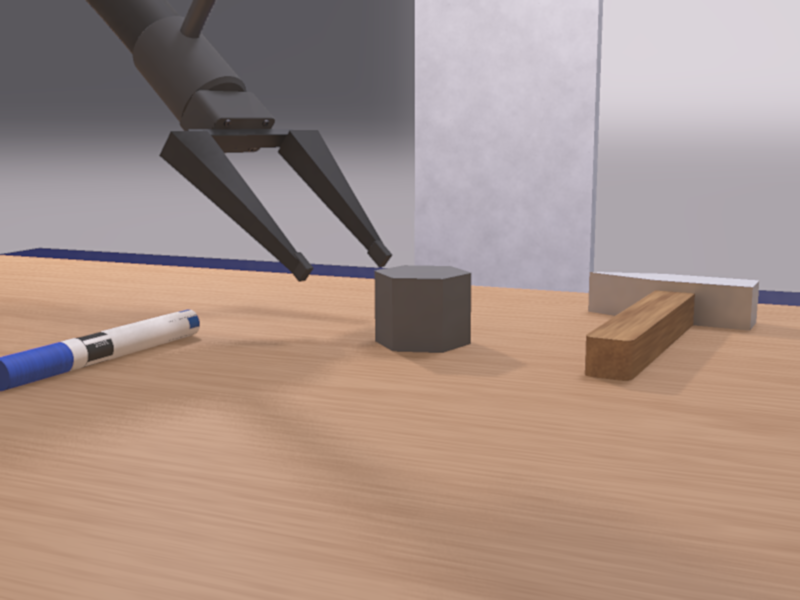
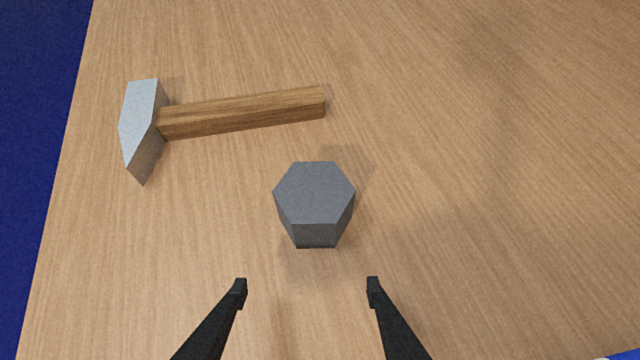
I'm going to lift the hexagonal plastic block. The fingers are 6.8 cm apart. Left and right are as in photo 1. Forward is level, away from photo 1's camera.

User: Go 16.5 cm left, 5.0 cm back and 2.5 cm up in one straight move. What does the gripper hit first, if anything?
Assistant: Nothing
